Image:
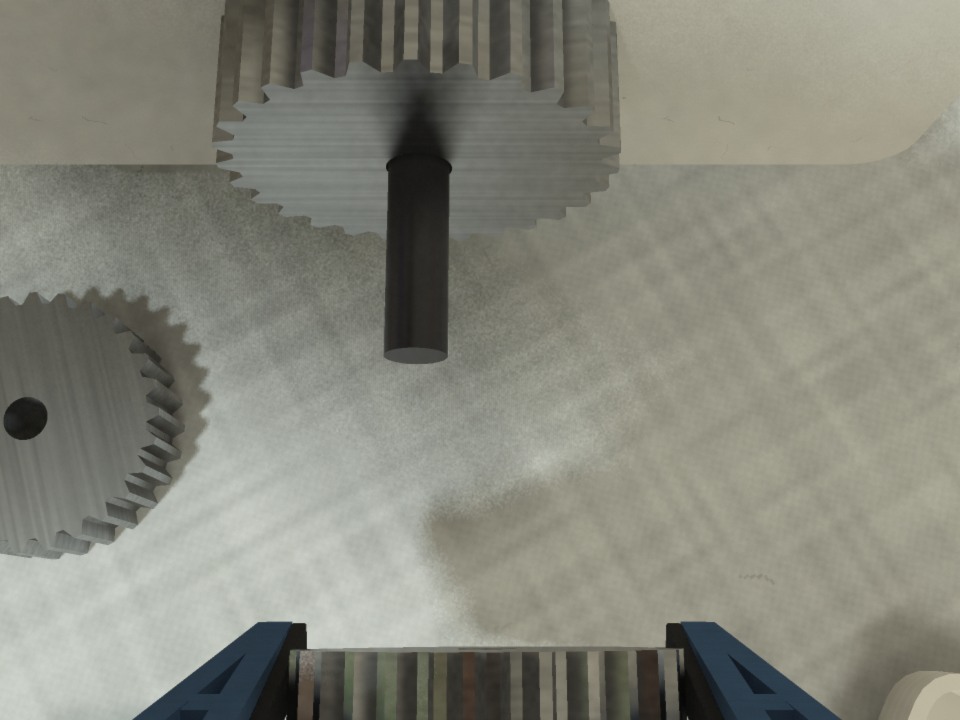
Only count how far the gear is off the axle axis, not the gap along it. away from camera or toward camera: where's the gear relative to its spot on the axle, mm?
away from camera, 17 mm

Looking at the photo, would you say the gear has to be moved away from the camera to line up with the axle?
No

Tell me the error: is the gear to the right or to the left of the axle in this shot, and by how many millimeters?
To the right, 8 millimeters
